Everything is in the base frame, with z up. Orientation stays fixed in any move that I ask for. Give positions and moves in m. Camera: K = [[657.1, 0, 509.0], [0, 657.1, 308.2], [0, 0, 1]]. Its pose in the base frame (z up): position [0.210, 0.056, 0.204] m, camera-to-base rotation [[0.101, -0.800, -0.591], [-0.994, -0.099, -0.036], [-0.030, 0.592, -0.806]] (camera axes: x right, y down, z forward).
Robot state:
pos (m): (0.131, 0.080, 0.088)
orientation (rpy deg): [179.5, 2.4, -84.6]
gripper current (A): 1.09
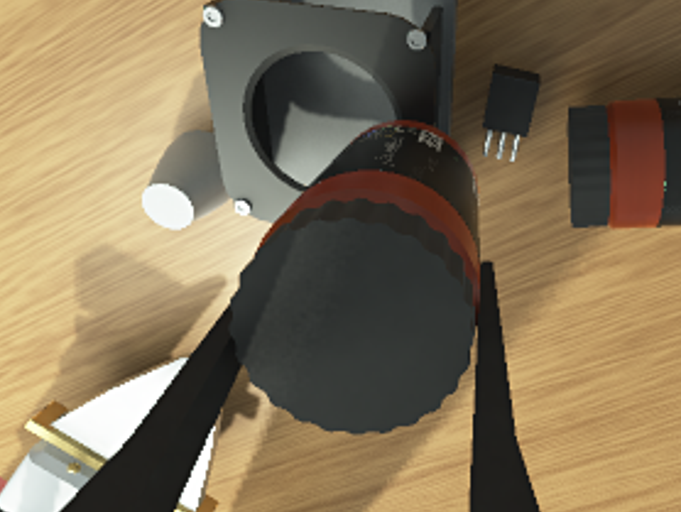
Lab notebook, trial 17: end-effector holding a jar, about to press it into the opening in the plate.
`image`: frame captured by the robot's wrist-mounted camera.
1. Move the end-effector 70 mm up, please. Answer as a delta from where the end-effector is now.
(0.000, 0.000, 0.070)
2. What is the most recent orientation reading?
[179.5, 2.4, -84.6]
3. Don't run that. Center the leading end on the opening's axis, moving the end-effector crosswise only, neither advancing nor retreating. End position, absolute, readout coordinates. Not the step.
(0.144, 0.107, 0.088)
